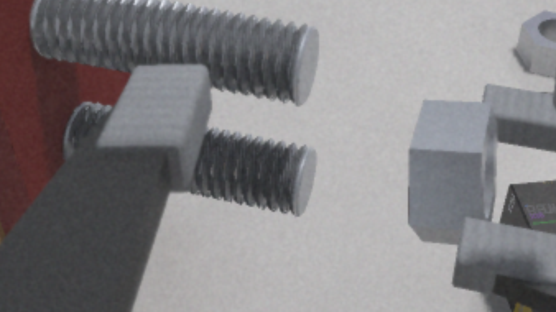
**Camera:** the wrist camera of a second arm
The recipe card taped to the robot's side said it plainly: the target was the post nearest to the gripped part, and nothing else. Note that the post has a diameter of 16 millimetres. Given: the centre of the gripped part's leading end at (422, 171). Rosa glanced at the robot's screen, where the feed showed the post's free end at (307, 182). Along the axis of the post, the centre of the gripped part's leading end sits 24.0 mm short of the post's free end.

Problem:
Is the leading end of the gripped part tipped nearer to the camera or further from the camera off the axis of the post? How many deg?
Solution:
further, 9 deg
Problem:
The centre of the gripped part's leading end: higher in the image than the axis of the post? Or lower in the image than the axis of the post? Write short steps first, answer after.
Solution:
Leading end at (422, 171), post at (307, 182)
Gap along the axis ≈ 24.0 mm
Pushed straight on, it lands at (308, 148)
Its miss has a component of 33.0 px toward the top of the picture
Scale that way ≈ 4.73 px/mm
Offset = 33.0 / 4.73 = 7.0 mm
Final answer: higher
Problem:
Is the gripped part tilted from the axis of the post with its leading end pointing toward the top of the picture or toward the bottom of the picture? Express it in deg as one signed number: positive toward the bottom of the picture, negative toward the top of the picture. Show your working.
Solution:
Leading end at (422, 171)
10 mm back along its center line: (471, 175)
If it were straight, that would be at (470, 181)
The difference has a component of 6.0 px toward the top of the picture
At about 4.99 px/mm, that's 6.0 / 4.99 = 1.2 mm
Its back end leans asin(1.2 / 10) = 7° that way, so its leading end points toward the bottom of the picture
Final answer: 7
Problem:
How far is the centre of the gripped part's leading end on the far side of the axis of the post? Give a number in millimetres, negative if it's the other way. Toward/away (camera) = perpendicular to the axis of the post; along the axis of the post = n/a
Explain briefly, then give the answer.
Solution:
Leading end at (422, 171), post at (307, 182)
Gap along the axis ≈ 24.0 mm
Pushed straight on, it lands at (308, 148)
Its miss has a component of 6.4 px nearer to the camera
Scale that way ≈ 0.87 px/mm
Offset = 6.4 / 0.87 = 7.4 mm
Final answer: -7.4
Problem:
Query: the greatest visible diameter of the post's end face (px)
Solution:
67 px
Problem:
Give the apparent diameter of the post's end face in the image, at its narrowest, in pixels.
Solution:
12 px
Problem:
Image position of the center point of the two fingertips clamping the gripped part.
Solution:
(470, 173)
